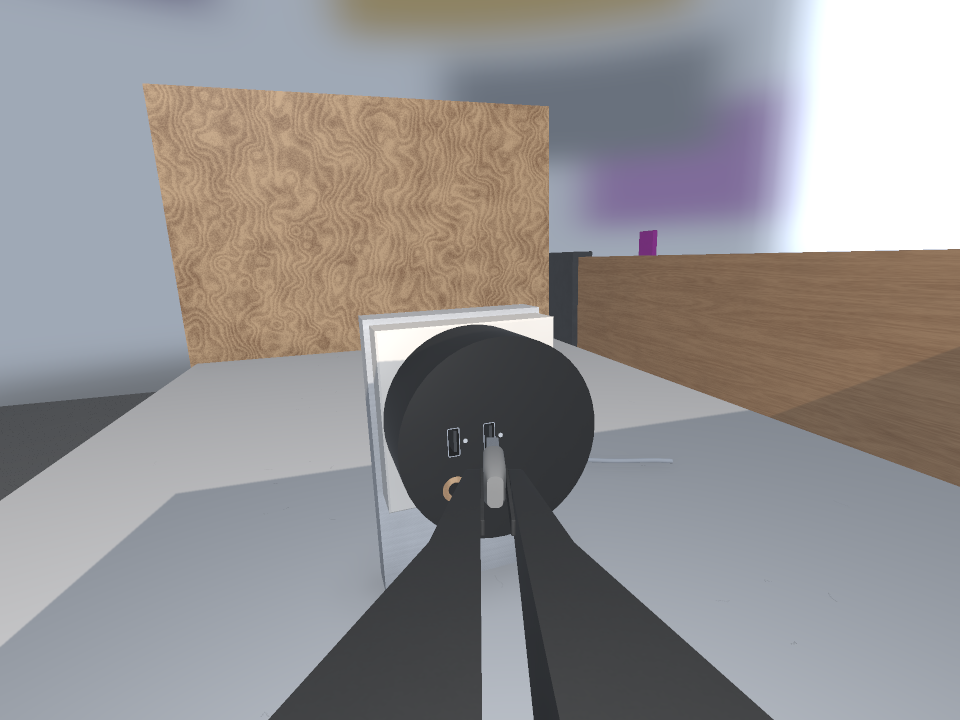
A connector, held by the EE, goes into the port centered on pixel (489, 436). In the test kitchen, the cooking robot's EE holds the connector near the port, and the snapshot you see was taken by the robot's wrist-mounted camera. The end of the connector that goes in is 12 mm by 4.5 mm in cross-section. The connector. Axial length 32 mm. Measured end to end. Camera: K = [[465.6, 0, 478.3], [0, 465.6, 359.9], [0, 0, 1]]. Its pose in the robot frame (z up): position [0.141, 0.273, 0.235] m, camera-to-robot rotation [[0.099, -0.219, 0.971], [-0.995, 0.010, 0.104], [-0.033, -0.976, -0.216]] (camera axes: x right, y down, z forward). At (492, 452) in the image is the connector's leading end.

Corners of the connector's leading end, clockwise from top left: (486, 437), (498, 437), (498, 467), (486, 467)
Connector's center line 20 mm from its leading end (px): (493, 475)
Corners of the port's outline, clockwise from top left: (483, 424), (494, 422), (494, 448), (484, 450)
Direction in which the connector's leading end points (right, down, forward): [0.00, -0.19, 0.98]
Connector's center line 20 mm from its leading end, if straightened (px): (513, 474)
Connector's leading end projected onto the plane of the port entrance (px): (468, 428)
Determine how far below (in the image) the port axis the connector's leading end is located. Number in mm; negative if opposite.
-5.0
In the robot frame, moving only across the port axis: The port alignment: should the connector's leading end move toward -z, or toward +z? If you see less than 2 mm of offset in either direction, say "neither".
-z
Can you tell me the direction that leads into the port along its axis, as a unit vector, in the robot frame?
[0.90, 0.43, 0.00]
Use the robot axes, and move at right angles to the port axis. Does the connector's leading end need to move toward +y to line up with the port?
No
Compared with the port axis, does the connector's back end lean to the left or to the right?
Left
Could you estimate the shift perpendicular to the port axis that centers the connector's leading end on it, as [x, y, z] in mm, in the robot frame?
[4.0, -8.4, -5.4]
